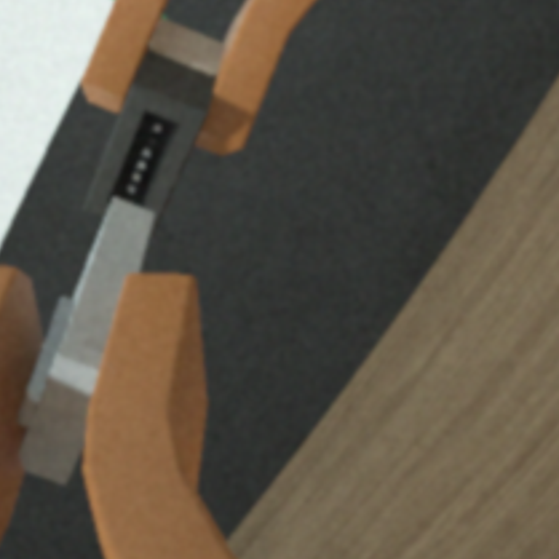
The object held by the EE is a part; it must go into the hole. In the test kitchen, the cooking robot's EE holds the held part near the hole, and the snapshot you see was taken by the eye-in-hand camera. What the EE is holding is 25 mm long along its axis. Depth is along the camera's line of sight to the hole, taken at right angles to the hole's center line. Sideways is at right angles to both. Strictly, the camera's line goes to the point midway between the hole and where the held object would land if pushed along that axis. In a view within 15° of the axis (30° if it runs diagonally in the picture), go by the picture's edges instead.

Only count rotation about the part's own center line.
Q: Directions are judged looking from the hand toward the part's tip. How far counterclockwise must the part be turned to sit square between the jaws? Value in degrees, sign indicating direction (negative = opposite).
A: 24
